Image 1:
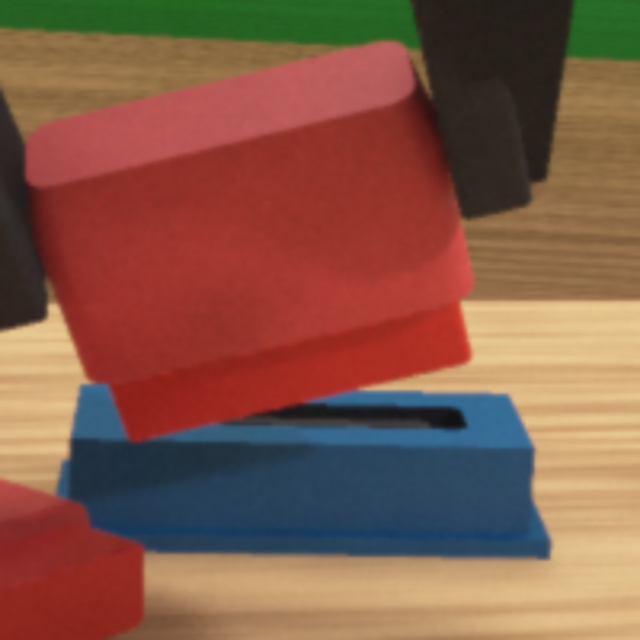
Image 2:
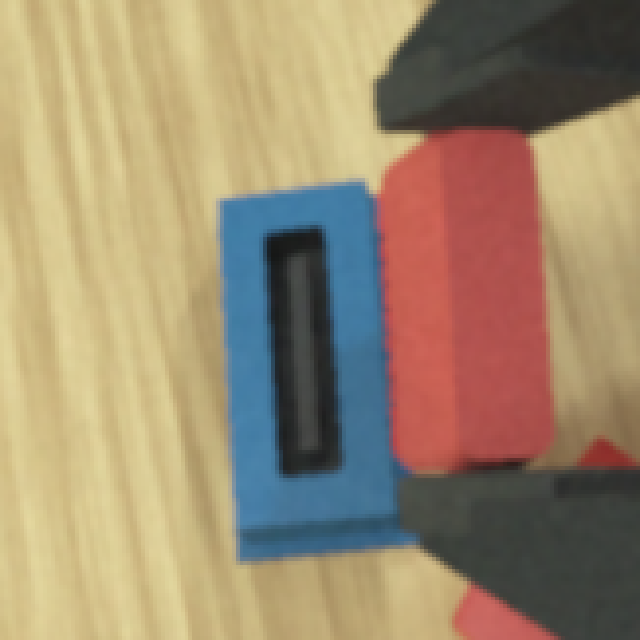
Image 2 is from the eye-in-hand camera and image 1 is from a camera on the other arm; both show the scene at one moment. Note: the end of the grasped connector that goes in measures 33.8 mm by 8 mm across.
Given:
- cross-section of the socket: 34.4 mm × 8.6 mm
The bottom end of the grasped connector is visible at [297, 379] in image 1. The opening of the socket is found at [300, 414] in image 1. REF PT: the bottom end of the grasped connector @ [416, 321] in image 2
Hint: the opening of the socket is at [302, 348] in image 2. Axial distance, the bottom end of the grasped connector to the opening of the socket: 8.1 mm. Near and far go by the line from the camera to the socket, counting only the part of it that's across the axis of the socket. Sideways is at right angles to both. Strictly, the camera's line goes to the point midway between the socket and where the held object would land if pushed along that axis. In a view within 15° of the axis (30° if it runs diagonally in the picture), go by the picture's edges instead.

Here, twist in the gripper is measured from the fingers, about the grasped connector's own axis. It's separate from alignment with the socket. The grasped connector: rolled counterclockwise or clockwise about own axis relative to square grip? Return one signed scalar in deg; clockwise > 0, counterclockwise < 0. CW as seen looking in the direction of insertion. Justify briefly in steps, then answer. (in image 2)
Across its bottom, its midline runs from [407, 186] to [424, 458]
Square in the fingers, that would run from [407, 186] to [424, 458]
So it's rolled about 0°
=> 0
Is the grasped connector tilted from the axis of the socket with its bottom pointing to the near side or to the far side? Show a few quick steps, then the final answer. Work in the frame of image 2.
Bottom at [416, 321]
30 mm back along its center line: [497, 293]
If it were straight, that would be at [383, 221]
The difference has a component of 98.7 px to the near side
At about 8.79 px/mm, that's 98.7 / 8.79 = 11.2 mm
Its back end leans asin(11.2 / 30) = 22° that way, so its bottom points to the far side
=> Far side
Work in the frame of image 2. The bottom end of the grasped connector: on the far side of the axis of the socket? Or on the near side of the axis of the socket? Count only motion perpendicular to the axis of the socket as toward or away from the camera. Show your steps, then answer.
Image 2: bottom at [416, 321], socket at [302, 348]
Image 1: bottom at [297, 379], socket at [300, 414]
Let g be the gap along the axis, d the offset away from image 2's camera, and s the offset to the right in image 2
s ≈ 14.7 mm
In image 2 it looks -3.8 mm out along the axis: 0.38 g + 0.92 d - 0.09 s = -3.8
In image 1 it looks 3.4 mm out along the axis: 0.96 g + 0.1 d - 0.26 s = 3.4
Solving: g = 8.2 mm, d = -6.1 mm
=> Near side
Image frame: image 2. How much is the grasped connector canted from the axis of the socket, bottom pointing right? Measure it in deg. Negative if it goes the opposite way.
-15
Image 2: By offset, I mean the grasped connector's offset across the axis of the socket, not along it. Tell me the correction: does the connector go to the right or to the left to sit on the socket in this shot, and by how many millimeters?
To the left, 14.7 millimeters
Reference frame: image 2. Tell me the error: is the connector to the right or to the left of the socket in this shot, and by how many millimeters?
To the right, 14.7 millimeters
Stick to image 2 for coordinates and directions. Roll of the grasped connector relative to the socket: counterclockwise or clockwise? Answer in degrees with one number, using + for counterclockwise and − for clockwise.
0
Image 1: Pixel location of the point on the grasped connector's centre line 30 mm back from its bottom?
[218, 114]
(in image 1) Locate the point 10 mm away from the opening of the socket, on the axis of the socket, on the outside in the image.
[303, 320]
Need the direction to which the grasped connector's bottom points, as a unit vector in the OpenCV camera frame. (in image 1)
[0.20, 0.73, 0.65]
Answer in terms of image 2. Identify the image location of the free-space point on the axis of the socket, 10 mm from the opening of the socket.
[287, 321]
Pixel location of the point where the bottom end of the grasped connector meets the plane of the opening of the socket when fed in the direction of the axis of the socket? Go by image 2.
[423, 343]
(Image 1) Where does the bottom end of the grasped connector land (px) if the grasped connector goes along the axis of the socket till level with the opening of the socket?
[294, 459]
